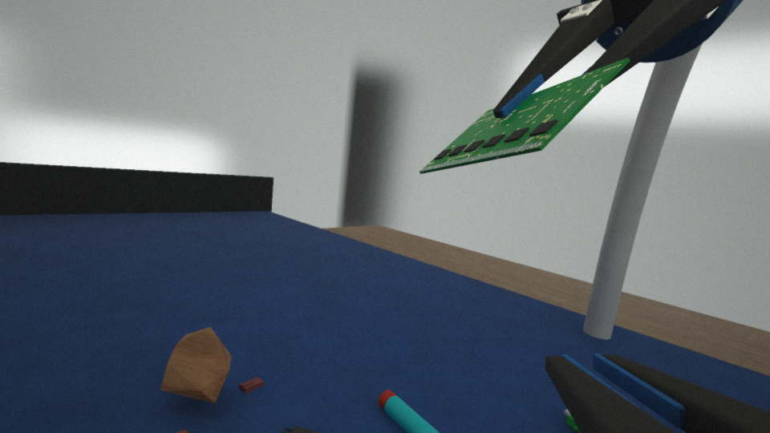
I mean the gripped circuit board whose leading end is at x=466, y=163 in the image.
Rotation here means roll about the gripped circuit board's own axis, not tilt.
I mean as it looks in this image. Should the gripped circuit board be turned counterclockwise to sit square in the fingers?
No
